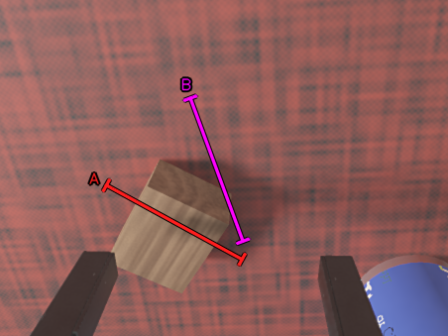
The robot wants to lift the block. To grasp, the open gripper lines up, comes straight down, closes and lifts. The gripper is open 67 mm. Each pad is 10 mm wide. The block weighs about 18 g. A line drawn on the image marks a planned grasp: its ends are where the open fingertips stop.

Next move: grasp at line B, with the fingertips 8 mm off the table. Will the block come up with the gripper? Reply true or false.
false
